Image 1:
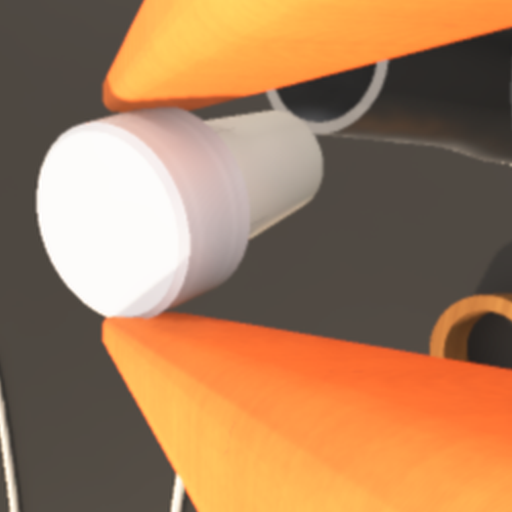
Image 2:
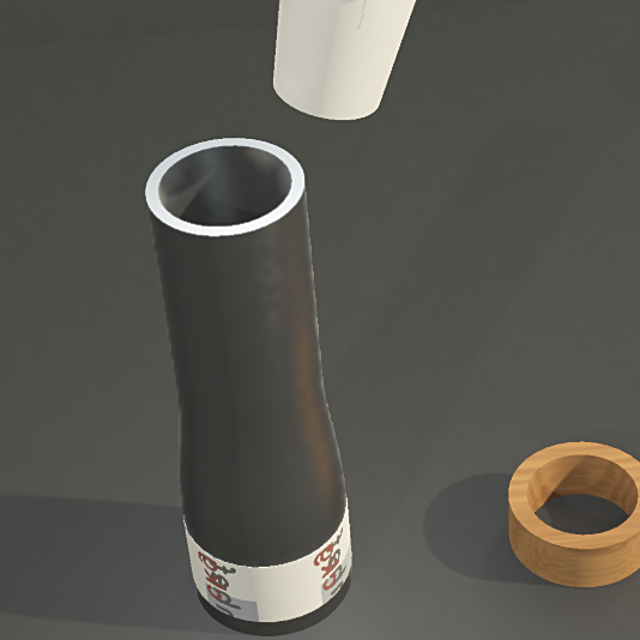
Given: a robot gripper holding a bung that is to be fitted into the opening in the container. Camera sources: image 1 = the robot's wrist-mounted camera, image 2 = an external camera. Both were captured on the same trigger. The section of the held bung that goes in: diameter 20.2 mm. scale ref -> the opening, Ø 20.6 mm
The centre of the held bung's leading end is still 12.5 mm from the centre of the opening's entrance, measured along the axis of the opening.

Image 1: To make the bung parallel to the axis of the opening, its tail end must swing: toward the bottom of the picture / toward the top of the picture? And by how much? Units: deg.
15° up

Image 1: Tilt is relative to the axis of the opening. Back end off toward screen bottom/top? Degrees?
Toward screen bottom, 15°

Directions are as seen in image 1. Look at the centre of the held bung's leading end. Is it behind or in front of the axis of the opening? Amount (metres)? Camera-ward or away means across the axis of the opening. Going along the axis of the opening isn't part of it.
0.003 m in front

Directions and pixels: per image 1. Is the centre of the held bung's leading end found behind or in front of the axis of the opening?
in front

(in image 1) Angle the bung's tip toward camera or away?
toward

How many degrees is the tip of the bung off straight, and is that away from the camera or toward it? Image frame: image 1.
3°, away from the camera
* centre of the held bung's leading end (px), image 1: [278, 160]
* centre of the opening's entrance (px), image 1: [322, 61]
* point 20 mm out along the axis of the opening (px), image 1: [248, 48]
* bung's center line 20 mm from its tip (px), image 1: [199, 189]
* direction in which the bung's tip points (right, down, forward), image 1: [0.74, -0.26, 0.62]
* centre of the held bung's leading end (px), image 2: [326, 90]
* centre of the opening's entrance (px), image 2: [225, 185]
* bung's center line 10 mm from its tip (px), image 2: [339, 32]
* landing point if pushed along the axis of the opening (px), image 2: [331, 158]
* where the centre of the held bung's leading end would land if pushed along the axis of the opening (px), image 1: [323, 164]
